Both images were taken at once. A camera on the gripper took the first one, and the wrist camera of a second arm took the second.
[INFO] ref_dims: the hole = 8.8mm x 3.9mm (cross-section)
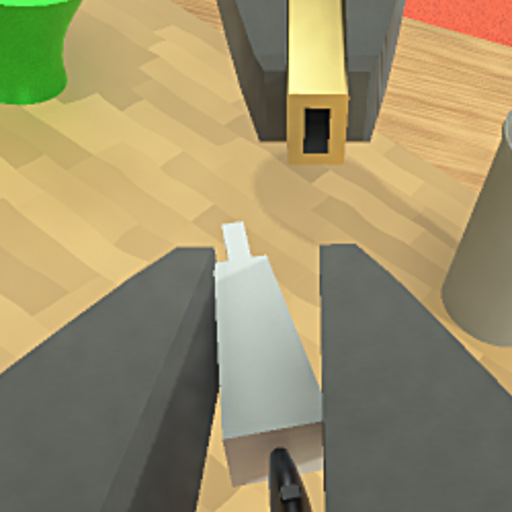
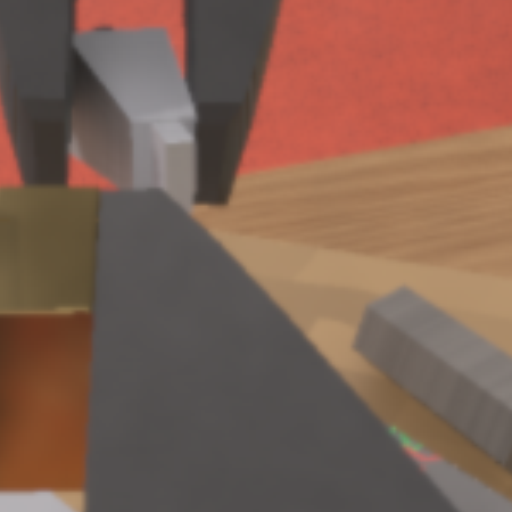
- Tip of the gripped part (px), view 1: [234, 241]
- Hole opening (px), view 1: [316, 131]
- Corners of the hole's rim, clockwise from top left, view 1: [303, 107], [330, 108], [328, 153], [303, 153]
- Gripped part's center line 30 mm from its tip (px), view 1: [275, 437]
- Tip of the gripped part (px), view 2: [179, 178]
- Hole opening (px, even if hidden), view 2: [50, 266]
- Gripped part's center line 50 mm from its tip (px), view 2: [91, 55]
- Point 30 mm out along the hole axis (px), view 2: [64, 155]
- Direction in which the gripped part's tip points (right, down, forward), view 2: [0.20, 0.50, -0.85]
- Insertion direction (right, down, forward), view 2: [0.00, 0.50, -0.87]
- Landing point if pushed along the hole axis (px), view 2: [189, 260]
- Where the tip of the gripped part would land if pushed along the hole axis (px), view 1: [239, 129]
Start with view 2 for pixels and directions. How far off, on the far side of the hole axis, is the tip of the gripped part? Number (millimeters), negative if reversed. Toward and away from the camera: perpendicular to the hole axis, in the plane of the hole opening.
-1
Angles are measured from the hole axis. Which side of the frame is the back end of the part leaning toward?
Left
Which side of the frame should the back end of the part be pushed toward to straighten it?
Right
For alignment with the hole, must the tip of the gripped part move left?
Yes
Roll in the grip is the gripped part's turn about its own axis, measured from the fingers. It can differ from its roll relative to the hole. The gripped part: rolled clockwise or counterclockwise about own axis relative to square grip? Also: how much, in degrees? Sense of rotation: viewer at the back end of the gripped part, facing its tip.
Clockwise, 2 degrees
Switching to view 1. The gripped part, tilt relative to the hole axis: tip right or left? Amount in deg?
Left, 11 degrees
